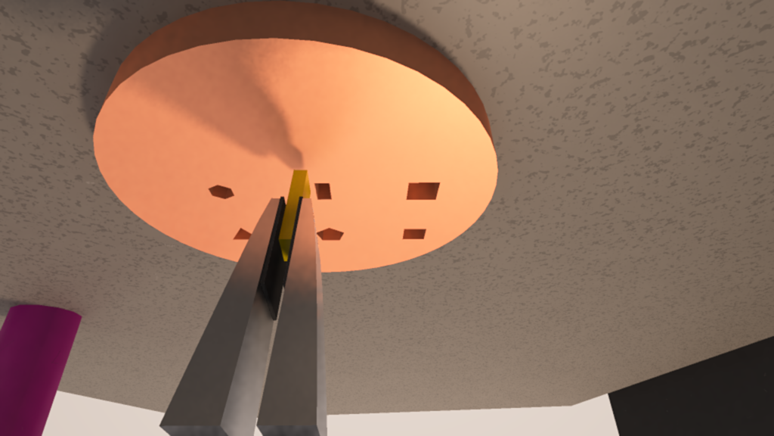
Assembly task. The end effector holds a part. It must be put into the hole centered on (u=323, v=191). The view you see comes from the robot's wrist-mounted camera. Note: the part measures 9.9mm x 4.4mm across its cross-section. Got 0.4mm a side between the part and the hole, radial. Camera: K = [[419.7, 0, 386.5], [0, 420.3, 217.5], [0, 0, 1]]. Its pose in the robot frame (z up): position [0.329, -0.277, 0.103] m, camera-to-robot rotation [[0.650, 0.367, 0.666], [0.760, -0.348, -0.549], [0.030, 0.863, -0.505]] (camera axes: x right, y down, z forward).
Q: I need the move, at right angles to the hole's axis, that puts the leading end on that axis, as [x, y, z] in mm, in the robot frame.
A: [15.0, -6.9, 0.0]
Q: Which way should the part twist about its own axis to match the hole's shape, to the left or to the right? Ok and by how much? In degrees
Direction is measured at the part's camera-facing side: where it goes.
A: 1° right
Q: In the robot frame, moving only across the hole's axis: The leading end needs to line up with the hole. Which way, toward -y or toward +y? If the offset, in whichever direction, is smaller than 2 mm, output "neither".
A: -y
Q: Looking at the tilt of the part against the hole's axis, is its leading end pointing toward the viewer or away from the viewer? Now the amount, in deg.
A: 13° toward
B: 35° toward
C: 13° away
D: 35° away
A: C
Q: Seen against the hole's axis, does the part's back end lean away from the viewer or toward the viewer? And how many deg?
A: 13° toward
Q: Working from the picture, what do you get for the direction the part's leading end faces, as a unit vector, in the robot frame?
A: [0.18, -0.13, -0.97]
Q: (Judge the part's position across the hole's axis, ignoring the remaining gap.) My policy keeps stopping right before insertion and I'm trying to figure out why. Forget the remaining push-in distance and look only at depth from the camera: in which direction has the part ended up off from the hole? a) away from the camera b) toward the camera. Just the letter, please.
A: b
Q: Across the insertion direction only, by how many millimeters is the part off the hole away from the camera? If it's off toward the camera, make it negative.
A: -14.7 mm
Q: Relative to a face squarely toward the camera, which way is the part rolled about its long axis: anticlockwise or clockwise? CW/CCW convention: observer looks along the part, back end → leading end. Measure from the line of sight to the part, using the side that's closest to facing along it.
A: Anticlockwise
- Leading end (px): (302, 181)
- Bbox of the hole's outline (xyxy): [314, 183, 331, 199]
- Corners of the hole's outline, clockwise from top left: (314, 183), (329, 183), (331, 199), (317, 199)
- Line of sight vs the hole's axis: 56°
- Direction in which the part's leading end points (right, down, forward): [-0.01, -0.73, 0.69]
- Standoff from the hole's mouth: 6.3 mm
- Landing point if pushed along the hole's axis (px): (303, 166)
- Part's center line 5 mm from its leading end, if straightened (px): (301, 193)
